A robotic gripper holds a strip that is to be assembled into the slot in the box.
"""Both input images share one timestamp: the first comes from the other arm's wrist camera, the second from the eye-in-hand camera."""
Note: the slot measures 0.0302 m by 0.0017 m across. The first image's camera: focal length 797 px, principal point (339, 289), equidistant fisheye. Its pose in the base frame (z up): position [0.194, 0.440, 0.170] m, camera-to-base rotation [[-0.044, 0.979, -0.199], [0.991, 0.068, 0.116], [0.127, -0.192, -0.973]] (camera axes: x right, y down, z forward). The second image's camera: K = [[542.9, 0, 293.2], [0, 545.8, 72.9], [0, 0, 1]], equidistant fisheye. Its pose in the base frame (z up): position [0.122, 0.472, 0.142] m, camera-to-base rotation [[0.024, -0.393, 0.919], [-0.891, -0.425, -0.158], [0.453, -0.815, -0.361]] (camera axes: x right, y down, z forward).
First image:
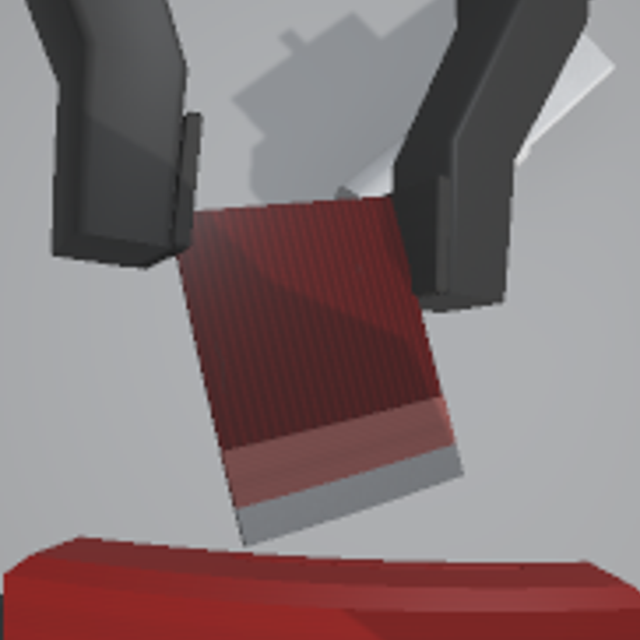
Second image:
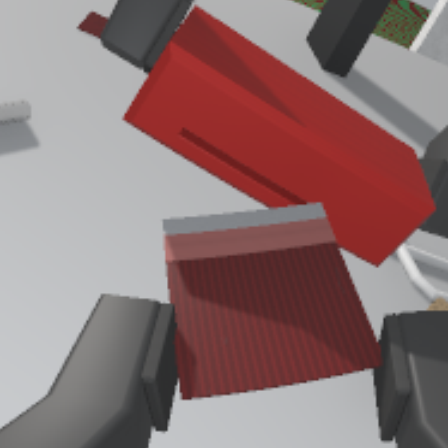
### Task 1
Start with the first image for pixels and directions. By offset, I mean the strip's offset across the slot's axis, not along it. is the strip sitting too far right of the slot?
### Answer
no
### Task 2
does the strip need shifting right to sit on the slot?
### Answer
yes
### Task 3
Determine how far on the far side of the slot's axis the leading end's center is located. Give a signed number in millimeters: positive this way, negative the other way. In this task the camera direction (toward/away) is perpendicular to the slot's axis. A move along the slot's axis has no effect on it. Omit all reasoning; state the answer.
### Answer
5
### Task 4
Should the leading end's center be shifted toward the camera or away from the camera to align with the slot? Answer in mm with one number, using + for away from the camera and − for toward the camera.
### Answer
-5
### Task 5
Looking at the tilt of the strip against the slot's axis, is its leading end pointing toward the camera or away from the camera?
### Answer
away
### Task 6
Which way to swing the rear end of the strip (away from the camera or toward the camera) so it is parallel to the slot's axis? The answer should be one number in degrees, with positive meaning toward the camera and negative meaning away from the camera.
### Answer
-2
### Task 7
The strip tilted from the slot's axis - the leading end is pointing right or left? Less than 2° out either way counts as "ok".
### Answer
right
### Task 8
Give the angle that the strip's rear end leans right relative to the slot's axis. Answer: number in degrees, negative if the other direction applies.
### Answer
-17
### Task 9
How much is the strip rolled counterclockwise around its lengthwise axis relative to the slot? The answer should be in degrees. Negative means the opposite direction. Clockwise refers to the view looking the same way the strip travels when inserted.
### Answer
32
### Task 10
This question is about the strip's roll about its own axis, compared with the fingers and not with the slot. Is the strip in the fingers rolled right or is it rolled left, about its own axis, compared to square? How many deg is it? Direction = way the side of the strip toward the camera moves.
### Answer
left, 1°
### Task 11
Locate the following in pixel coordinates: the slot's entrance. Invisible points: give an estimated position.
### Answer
(378, 565)
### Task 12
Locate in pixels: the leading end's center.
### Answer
(363, 509)
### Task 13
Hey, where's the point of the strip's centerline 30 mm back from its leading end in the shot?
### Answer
(298, 248)
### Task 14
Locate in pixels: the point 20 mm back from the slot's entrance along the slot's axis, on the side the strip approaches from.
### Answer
(387, 376)
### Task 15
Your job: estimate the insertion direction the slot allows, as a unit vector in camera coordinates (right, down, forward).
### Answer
[-0.05, 0.98, -0.17]
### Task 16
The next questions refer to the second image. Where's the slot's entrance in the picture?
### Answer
(251, 174)
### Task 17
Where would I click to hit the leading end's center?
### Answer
(243, 213)
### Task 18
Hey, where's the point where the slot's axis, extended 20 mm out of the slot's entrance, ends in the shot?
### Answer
(241, 243)
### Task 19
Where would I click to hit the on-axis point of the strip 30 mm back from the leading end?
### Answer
(278, 353)
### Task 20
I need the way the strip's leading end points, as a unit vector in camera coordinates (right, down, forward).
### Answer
[-0.24, -0.49, 0.84]
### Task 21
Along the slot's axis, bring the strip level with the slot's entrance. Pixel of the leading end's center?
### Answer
(245, 196)
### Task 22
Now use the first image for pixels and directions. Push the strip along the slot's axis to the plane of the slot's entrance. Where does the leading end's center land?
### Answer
(360, 557)
